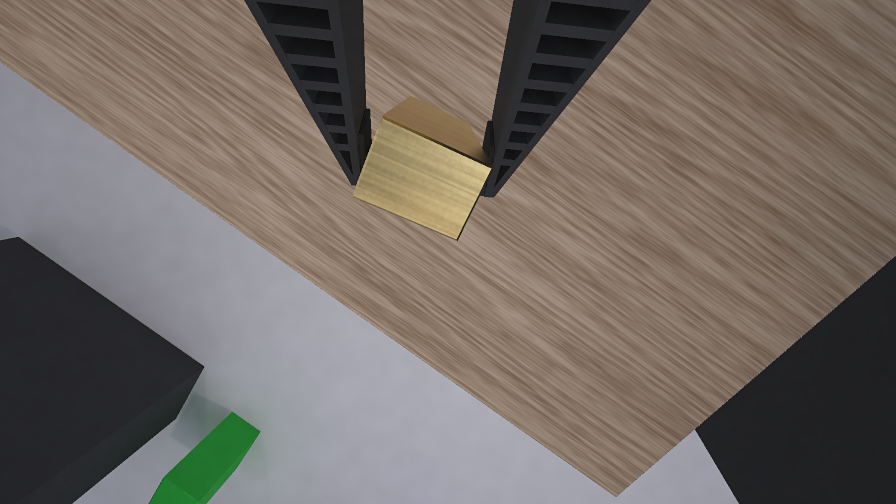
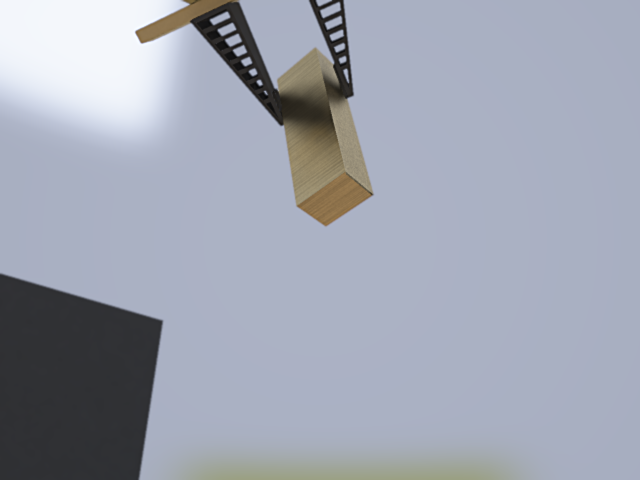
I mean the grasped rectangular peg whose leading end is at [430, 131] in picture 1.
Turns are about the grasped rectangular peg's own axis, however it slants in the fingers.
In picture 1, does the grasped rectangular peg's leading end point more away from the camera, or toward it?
Away
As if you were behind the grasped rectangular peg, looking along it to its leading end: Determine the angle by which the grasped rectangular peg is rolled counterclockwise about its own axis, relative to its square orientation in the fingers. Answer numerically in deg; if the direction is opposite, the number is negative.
-19
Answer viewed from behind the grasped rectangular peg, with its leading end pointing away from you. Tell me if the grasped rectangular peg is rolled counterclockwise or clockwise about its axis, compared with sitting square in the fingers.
Clockwise
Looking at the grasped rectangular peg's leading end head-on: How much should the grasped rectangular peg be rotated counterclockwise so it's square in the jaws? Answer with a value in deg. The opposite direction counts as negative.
-19
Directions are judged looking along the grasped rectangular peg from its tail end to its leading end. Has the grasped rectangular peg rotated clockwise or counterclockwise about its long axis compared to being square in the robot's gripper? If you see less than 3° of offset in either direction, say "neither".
Clockwise
